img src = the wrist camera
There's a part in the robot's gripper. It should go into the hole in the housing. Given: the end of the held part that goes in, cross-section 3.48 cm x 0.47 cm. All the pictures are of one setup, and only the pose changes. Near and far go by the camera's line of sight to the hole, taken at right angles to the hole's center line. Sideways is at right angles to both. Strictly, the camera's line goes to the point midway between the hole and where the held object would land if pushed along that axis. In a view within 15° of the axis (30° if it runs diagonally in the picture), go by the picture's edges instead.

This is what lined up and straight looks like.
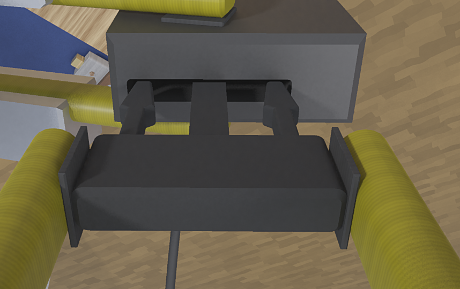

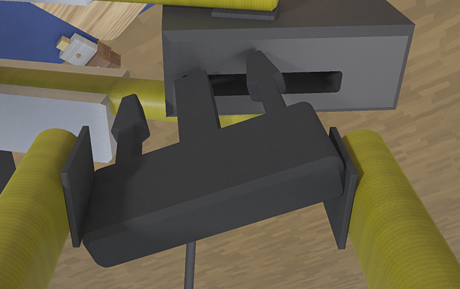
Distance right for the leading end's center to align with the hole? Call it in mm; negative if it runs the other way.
14.4
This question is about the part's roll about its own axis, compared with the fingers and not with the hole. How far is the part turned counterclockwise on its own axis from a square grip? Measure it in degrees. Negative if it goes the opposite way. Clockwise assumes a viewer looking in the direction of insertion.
19
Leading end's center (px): (193, 83)
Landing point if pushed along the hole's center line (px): (192, 78)

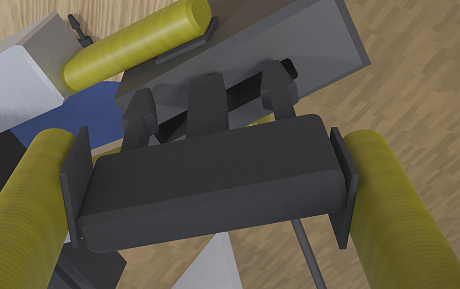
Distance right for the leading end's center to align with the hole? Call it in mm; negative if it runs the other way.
2.9
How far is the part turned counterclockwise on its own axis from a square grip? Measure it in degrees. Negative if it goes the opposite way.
13
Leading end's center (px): (208, 85)
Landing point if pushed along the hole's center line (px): (208, 79)

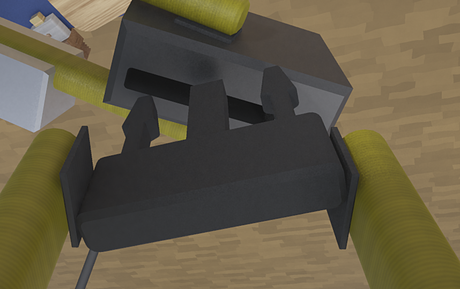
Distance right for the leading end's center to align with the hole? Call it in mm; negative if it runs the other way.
-1.6
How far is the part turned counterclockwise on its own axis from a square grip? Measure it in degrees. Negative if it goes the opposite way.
14
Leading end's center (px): (209, 91)
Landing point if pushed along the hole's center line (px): (209, 82)

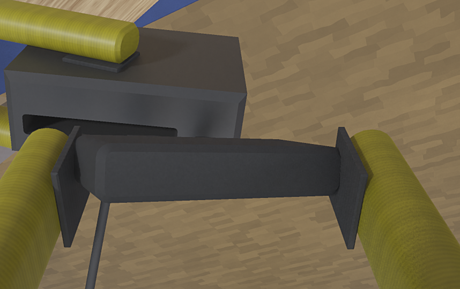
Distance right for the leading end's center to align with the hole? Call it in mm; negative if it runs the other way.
-9.7
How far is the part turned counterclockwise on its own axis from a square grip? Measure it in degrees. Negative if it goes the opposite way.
-3
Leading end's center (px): (141, 145)
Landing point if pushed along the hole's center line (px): (145, 130)

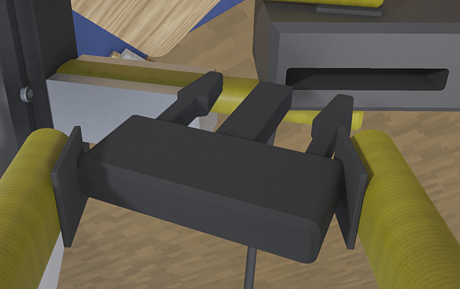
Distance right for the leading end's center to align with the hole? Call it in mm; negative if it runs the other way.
17.9
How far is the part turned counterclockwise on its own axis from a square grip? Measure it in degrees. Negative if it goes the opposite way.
0
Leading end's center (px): (276, 93)
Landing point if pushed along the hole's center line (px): (273, 80)

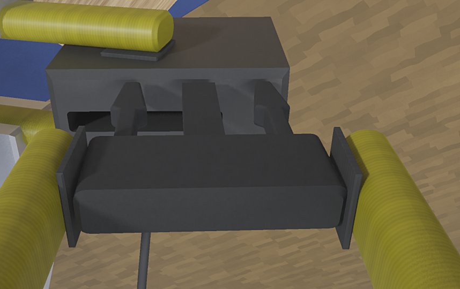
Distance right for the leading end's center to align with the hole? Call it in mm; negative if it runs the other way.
-10.5
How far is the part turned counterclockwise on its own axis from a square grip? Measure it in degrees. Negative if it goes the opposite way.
-1
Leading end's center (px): (198, 91)
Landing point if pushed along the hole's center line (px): (198, 86)

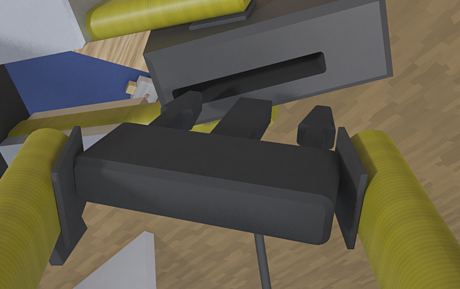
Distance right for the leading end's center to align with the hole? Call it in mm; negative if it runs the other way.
-0.7
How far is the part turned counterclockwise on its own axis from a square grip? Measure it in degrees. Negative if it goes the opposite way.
-1
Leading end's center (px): (256, 108)
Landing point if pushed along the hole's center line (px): (252, 91)
